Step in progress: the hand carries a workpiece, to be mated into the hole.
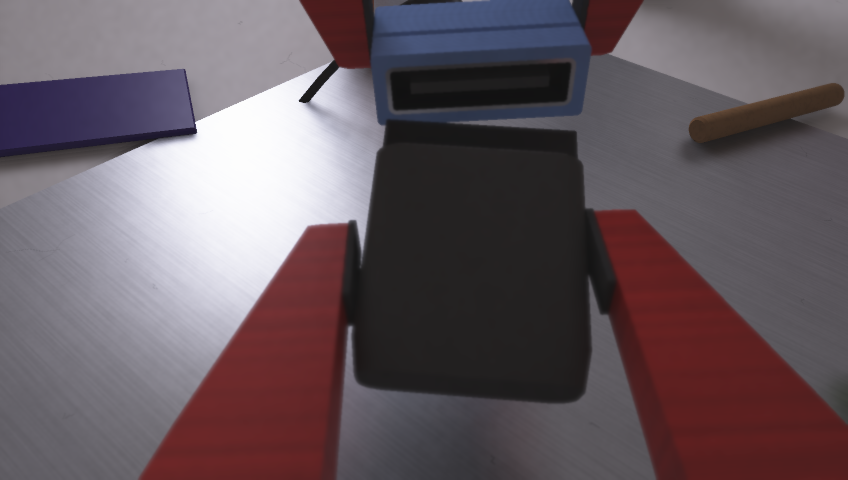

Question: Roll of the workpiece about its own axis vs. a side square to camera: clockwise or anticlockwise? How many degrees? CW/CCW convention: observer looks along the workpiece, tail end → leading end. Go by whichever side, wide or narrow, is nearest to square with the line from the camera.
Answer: Clockwise, 3 degrees
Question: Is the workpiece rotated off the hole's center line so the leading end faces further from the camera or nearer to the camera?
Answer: Nearer
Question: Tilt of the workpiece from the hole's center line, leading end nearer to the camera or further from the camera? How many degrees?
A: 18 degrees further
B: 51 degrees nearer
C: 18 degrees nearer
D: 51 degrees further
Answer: C
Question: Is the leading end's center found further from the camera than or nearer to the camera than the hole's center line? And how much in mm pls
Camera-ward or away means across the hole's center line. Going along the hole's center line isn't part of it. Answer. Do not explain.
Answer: Further, 2.6 mm
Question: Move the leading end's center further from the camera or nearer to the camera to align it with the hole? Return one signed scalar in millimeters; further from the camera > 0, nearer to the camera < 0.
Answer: -2.6
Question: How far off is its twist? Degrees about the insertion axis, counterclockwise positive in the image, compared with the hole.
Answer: -3
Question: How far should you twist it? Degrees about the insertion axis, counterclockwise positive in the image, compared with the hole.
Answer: +3
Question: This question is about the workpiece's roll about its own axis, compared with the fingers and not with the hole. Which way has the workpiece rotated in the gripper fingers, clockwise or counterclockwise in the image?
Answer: Clockwise
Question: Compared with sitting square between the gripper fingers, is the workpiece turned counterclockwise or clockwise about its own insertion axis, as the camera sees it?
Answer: Clockwise
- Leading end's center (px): (479, 137)
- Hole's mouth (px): (480, 87)
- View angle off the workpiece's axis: 53 degrees
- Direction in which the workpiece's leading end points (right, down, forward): [0.08, -0.89, 0.45]
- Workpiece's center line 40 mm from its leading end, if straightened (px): (504, 305)
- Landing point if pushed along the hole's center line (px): (473, 100)
